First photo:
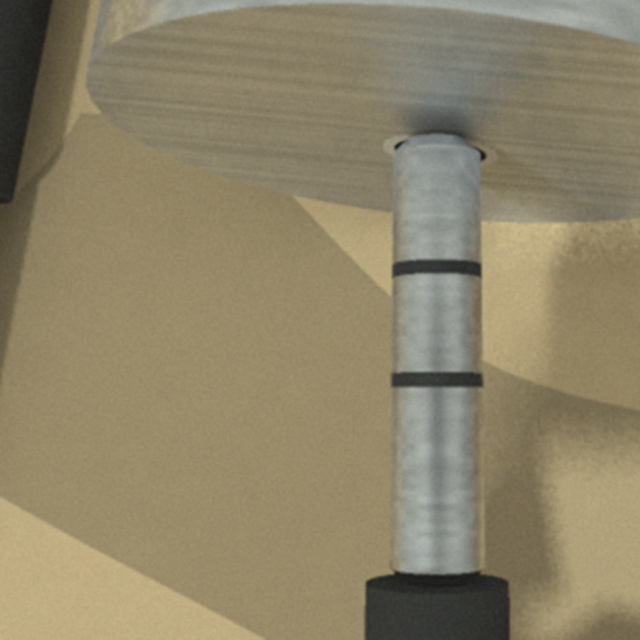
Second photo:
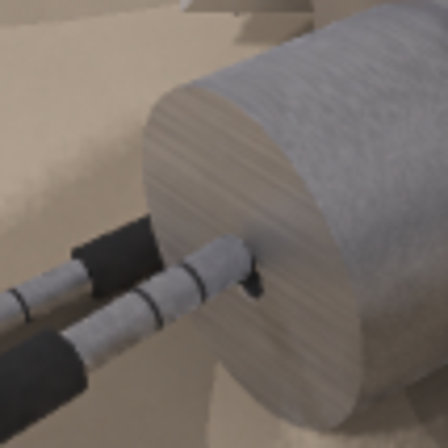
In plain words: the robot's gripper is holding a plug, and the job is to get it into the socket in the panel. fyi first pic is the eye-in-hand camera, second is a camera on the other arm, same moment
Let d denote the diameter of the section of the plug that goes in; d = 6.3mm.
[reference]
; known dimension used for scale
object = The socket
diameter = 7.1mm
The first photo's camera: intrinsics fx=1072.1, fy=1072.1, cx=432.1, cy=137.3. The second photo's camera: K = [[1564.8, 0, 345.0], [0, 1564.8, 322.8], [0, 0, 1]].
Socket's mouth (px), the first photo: [440, 151]
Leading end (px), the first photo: [436, 141]
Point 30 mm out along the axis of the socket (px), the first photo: [398, 570]
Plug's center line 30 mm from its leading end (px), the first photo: [437, 582]
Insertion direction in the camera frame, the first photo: [0.10, -0.95, 0.28]
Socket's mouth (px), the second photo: [247, 275]
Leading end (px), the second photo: [241, 251]
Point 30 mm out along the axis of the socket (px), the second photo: [59, 367]
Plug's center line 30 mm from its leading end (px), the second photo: [64, 360]
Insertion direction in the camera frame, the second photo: [0.78, -0.41, 0.47]
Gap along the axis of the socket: 0.4 mm
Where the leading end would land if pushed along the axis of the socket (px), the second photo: [243, 250]
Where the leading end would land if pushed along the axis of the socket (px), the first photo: [437, 136]

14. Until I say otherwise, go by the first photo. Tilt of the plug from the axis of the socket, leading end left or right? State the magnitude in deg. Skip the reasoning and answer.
Left, 6°

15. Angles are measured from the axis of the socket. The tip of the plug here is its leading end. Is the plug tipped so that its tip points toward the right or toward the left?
Its tip points toward the left.

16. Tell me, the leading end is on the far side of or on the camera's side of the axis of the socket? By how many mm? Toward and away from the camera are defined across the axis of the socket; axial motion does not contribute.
Camera's side, 3.9 mm

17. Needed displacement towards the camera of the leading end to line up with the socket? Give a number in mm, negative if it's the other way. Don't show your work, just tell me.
-3.9

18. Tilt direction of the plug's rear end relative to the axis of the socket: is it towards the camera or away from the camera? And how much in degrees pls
Away, 2°

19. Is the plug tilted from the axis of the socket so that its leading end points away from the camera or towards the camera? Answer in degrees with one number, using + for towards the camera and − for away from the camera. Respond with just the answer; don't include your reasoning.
2

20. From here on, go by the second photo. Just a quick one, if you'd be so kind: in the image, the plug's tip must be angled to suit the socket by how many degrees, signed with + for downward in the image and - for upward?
+5°

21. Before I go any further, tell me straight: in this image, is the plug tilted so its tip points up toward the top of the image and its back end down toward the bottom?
Yes
